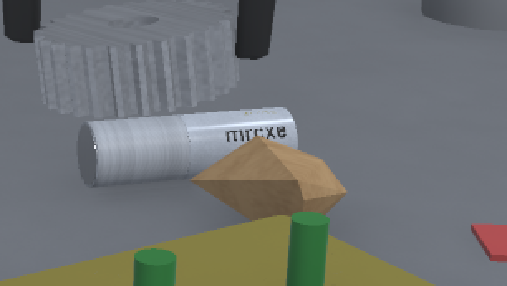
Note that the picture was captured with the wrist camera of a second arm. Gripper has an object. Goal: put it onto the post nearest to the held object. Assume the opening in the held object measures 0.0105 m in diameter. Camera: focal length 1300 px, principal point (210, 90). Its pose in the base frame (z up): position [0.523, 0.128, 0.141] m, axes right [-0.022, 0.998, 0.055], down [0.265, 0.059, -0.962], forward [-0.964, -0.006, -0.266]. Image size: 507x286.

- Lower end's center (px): (141, 88)
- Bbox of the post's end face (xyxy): [134, 248, 176, 264]
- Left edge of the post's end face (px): (134, 255)
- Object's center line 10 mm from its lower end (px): (135, 41)
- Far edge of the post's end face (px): (155, 248)
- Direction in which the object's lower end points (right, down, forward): [0.09, 0.96, 0.27]
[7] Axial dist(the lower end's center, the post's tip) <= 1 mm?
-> No
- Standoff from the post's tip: 37.1 mm
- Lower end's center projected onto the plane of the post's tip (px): (133, 255)
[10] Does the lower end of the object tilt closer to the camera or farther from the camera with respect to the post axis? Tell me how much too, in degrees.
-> Farther, 0.2°
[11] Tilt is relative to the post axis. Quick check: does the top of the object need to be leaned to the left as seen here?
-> No.
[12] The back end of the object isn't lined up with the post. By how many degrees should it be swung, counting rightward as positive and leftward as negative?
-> +8.6°
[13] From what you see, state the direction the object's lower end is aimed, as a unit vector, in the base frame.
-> [-0.01, 0.15, -0.99]
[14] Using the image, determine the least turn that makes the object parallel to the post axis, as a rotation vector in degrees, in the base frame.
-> [-9, -1, 0]
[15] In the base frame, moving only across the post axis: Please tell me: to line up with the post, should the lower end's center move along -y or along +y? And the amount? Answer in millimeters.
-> +y, 4.5 mm
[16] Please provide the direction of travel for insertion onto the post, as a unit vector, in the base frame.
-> [0.00, 0.00, -1.00]
